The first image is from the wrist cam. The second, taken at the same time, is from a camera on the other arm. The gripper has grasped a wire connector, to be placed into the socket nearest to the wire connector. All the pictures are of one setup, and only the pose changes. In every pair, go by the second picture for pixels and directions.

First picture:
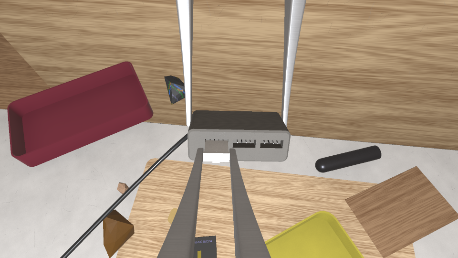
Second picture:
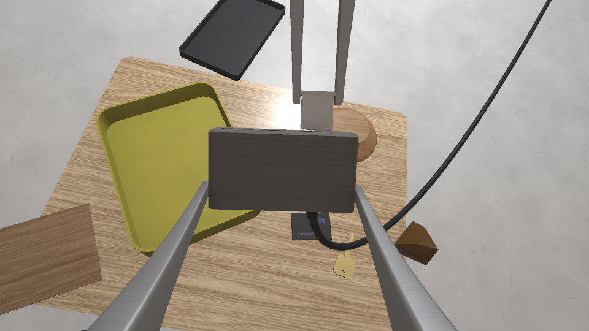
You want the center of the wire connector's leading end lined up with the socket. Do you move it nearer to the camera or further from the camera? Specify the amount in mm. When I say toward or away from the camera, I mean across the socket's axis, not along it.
0.0 mm
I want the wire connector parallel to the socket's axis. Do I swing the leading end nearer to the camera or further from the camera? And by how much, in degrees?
0.0 deg
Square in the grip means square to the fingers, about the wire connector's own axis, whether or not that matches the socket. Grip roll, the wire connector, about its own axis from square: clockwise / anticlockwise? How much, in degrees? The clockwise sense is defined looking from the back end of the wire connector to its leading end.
0.0 deg
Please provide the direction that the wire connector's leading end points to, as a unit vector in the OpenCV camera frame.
[-0.04, 0.99, 0.15]

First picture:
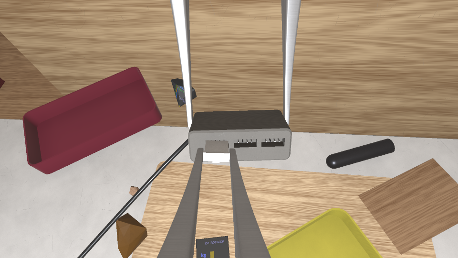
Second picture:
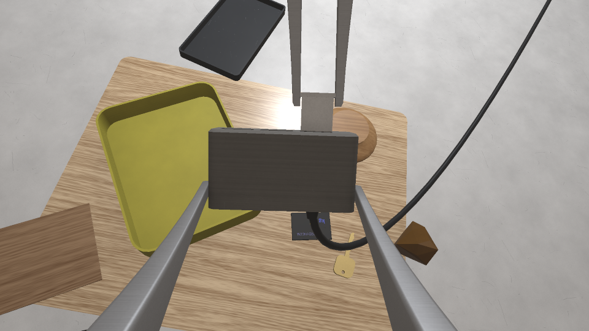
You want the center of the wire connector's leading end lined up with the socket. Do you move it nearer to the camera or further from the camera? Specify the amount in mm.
0.1 mm further
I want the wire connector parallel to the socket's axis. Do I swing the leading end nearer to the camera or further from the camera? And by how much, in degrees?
0.6 deg nearer
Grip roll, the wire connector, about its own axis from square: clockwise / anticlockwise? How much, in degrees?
0.0 deg
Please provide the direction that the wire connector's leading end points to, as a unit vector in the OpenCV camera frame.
[-0.03, 0.99, 0.16]
